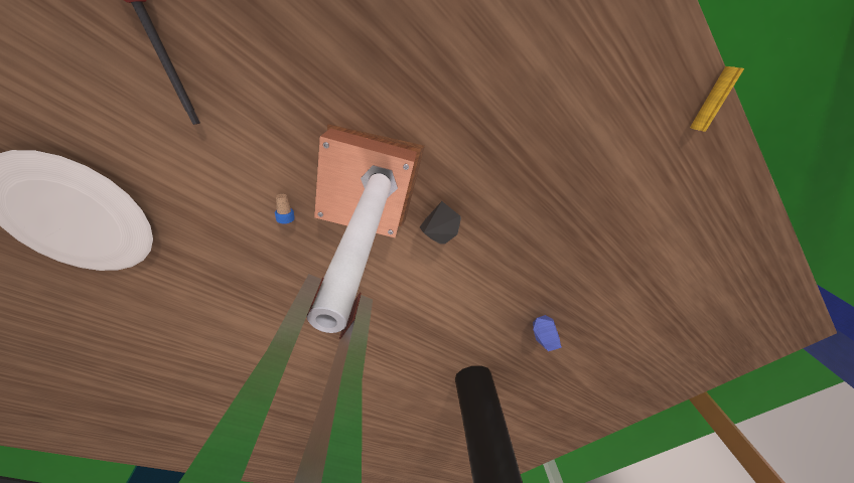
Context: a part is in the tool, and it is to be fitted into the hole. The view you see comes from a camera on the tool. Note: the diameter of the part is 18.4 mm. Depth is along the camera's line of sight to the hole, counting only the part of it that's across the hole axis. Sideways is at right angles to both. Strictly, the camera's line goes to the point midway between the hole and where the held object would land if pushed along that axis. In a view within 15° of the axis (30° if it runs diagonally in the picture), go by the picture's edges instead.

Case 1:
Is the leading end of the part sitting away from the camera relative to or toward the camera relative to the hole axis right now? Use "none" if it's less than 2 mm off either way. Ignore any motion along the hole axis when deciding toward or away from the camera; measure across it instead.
Toward
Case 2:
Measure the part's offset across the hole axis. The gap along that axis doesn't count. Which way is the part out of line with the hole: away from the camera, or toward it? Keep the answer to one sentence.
It is out of line toward the camera.
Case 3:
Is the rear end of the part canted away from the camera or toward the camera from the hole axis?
Away
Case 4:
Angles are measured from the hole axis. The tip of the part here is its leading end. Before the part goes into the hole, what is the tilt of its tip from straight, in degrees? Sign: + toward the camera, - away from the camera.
+4°
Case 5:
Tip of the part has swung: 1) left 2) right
1
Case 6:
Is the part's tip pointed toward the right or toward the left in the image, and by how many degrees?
Toward the left, 2°
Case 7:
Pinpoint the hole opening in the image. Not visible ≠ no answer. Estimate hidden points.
(379, 183)
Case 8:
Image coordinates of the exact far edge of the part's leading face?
(375, 192)
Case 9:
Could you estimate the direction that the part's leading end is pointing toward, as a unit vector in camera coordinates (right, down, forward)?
[0.08, -0.61, 0.79]
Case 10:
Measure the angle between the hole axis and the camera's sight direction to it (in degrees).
25 degrees
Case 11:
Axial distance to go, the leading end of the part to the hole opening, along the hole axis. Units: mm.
8.3 mm
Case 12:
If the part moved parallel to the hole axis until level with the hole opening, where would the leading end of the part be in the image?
(381, 180)
